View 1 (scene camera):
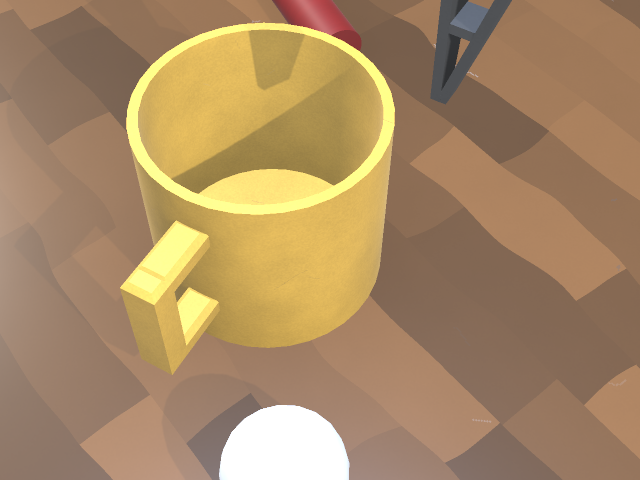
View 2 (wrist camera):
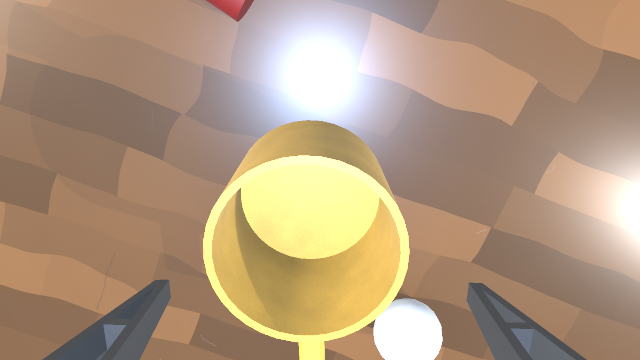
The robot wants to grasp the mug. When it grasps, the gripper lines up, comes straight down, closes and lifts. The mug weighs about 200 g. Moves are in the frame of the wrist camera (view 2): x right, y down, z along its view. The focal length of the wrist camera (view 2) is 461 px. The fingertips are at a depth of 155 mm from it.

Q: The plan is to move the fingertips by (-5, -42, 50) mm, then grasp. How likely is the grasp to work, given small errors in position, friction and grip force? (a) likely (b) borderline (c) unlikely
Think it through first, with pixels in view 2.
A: Open fingertips: (195, 168) and (421, 170)
Their height above the table: 48 mm
Way in: clear.
The fingers overlap it by 27 mm from their tips.
They meet a corner or a slope.
That's too steep for friction to hold.
Answer: c

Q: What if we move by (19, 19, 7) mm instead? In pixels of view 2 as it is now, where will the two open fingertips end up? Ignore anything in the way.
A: (231, 337) and (516, 339)

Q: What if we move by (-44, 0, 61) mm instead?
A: (119, 257) and (332, 260)
